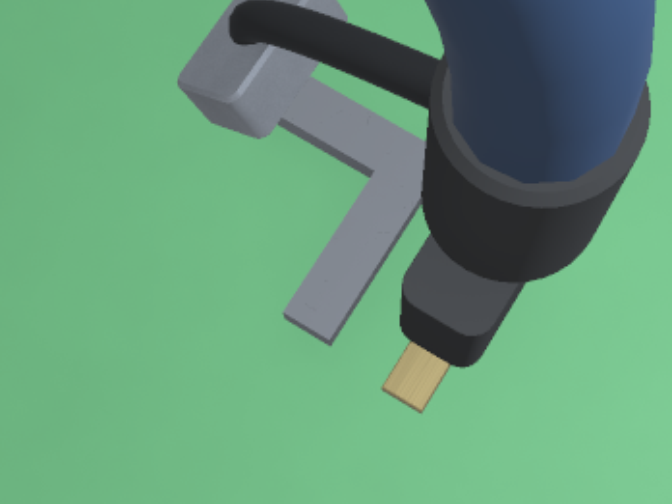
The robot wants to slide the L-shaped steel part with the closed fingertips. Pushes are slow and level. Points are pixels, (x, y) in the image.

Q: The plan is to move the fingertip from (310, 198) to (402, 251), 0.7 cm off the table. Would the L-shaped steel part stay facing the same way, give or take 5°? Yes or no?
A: No
